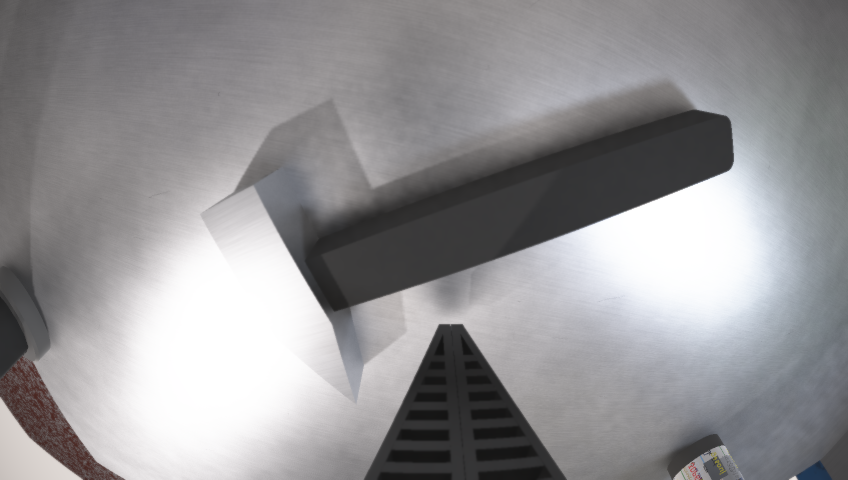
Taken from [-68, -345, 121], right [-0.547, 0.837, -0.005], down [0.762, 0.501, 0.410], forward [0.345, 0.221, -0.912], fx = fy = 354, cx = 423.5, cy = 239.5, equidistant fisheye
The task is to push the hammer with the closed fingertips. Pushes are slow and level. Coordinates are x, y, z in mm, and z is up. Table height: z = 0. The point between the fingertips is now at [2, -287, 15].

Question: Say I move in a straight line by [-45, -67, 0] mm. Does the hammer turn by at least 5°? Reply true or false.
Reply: true
